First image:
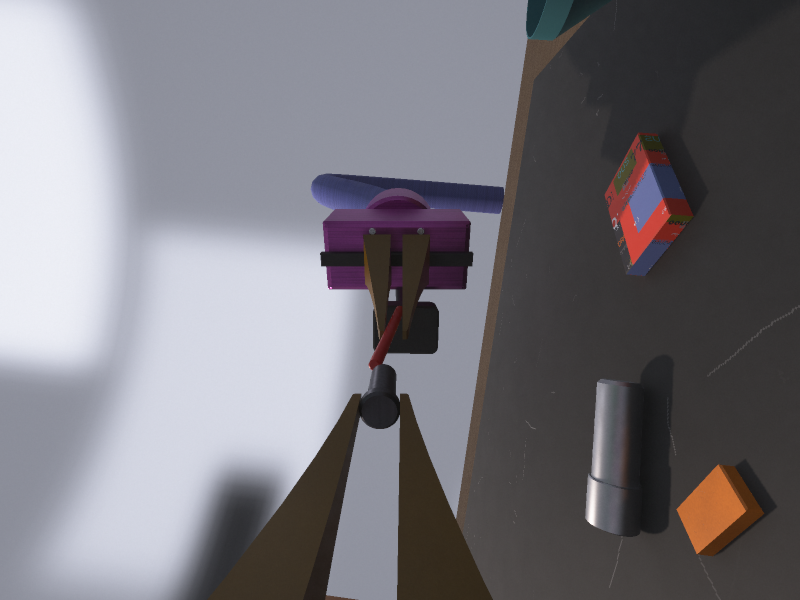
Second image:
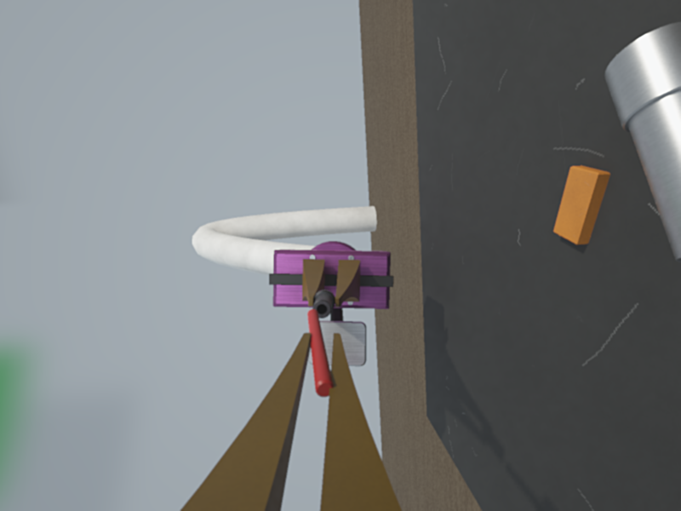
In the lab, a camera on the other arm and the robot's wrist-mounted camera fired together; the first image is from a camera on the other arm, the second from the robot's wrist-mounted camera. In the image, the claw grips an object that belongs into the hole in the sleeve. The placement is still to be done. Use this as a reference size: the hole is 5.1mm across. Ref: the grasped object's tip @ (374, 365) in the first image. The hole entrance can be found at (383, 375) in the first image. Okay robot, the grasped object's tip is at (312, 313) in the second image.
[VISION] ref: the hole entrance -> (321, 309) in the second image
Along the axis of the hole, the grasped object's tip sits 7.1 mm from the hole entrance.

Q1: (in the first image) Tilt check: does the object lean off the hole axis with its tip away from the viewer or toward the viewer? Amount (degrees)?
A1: Away, 6°
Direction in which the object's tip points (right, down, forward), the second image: [-0.13, -0.13, 0.98]
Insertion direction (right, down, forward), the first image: [0.00, 0.22, -0.98]

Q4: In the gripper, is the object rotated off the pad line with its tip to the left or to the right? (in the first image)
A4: Left
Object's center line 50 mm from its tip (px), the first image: (395, 320)
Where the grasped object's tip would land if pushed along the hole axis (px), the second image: (314, 310)
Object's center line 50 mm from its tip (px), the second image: (320, 361)
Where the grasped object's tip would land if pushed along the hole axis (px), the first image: (373, 373)

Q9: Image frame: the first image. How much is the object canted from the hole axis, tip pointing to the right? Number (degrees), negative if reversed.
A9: -7

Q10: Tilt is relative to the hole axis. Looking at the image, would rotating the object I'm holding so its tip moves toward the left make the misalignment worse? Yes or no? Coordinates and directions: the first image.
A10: Yes
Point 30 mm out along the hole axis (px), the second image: (317, 324)

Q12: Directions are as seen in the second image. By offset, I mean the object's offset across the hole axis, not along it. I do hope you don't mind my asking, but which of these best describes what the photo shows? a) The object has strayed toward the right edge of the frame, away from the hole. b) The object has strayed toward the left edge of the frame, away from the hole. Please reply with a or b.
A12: b

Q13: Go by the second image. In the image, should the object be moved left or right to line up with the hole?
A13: Right
